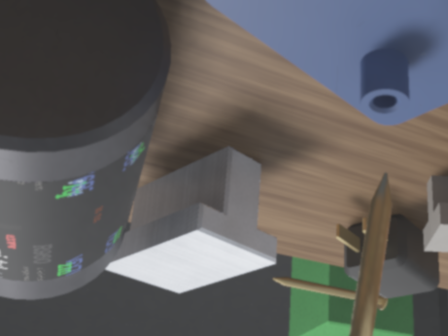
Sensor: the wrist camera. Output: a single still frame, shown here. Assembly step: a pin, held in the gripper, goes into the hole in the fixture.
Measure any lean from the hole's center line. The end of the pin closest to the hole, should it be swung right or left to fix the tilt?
It should be swung left.

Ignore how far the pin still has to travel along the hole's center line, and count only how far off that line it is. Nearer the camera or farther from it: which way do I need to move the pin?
Nearer the camera.

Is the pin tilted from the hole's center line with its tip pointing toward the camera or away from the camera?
toward

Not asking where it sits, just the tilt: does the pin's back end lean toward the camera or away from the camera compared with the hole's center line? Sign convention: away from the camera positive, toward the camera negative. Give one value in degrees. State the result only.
7

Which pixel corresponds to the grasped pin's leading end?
(385, 173)

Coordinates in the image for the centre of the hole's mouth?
(385, 104)

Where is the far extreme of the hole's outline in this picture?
(385, 111)

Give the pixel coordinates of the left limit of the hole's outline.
(372, 104)

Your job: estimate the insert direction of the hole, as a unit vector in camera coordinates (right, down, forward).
[-0.01, -0.92, 0.40]

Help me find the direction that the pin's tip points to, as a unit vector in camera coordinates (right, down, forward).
[0.15, -0.95, 0.28]

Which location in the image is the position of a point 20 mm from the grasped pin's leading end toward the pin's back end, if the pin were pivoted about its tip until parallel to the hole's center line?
(387, 260)

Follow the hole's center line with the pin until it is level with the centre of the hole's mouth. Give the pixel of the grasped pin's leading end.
(384, 111)
